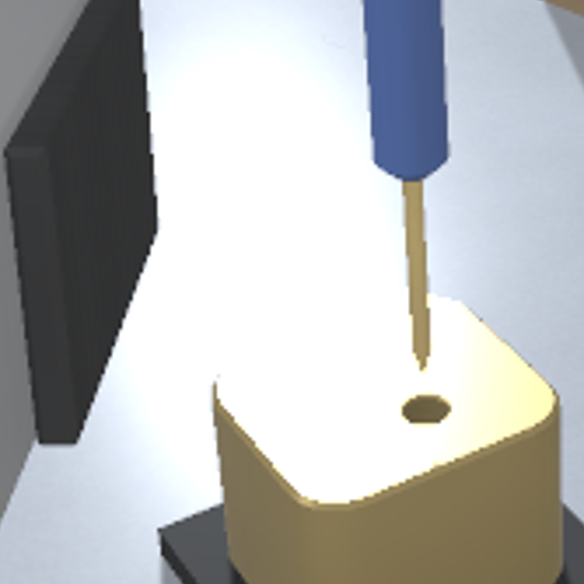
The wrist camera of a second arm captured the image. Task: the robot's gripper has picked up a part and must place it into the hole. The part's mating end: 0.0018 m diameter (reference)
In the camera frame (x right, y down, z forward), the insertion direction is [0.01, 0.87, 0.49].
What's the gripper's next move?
It's lined up and straight, so guide it straight in.
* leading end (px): (423, 373)
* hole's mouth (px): (425, 409)
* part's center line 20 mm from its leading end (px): (412, 191)
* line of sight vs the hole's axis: 52°
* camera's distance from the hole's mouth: 20.5 cm
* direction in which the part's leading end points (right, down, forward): [0.01, 0.87, 0.49]
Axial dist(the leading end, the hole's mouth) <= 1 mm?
no
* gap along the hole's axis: 0.0047 m
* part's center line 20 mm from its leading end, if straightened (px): (412, 191)
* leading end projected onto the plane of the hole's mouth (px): (425, 412)
